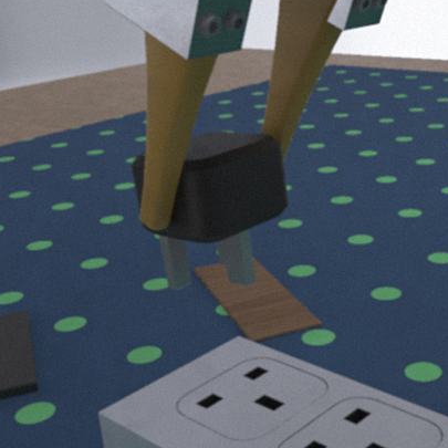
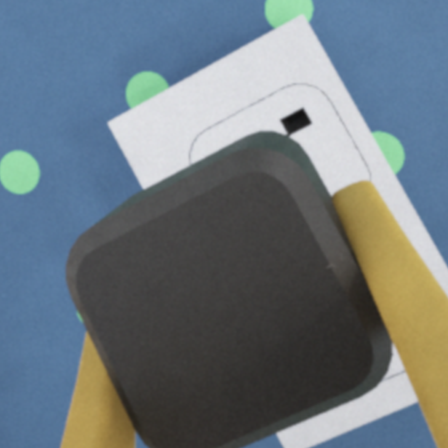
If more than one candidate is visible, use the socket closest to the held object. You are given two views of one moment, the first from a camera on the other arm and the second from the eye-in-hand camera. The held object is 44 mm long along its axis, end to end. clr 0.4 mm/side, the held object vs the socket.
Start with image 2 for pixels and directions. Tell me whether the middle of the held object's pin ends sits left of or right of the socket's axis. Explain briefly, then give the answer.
Tip at [249, 222], socket at [278, 169]
Gap along the axis ≈ 44.1 mm
Pushed straight in, it lands at [258, 169]
Its miss has a component of 19.2 px left
Scale that way ≈ 3.56 px/mm
Offset = 19.2 / 3.56 = 5.4 mm
=> left
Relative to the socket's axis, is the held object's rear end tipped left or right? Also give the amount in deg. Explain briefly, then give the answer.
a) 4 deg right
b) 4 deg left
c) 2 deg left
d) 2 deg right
Tip at [249, 222]
30 mm back along its center line: [230, 277]
If it were straight, that would be at [238, 289]
The difference has a component of 8.3 px left
At about 6.49 px/mm, that's 8.3 / 6.49 = 1.3 mm
Its rear end leans asin(1.3 / 30) = 2° that way, so its tip points right
=> c
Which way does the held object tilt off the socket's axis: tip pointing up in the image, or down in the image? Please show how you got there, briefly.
Tip at [249, 222]
30 mm back along its center line: [230, 277]
If it were straight, that would be at [238, 289]
The difference has a component of 11.1 px up in the image
At about 6.38 px/mm, that's 11.1 / 6.38 = 1.7 mm
Its rear end leans asin(1.7 / 30) = 3° that way, so its tip points down in the image
=> down
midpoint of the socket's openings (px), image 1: [253, 395]
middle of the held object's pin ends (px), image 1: [226, 279]
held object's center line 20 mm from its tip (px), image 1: [217, 219]
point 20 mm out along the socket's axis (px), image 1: [248, 342]
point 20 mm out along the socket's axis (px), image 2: [277, 189]
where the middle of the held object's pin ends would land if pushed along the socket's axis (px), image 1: [237, 399]
